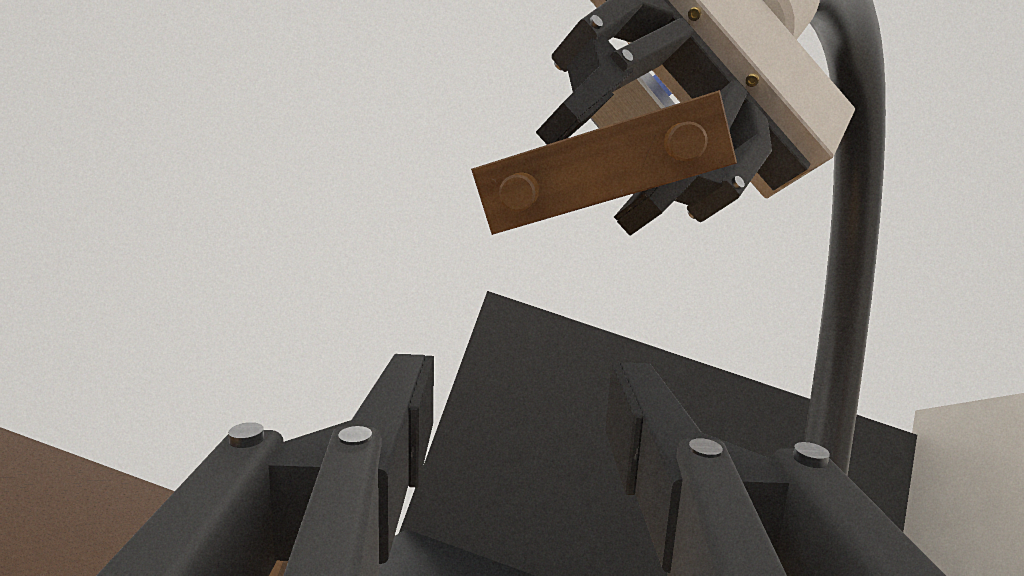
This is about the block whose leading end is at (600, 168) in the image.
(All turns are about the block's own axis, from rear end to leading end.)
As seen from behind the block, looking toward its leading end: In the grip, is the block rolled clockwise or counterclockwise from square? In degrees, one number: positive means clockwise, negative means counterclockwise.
-26
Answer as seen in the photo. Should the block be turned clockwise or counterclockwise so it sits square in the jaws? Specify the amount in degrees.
26 degrees counterclockwise
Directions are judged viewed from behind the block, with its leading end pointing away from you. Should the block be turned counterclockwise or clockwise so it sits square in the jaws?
Clockwise
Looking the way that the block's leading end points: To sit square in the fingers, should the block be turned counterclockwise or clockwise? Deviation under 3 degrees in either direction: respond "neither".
Clockwise
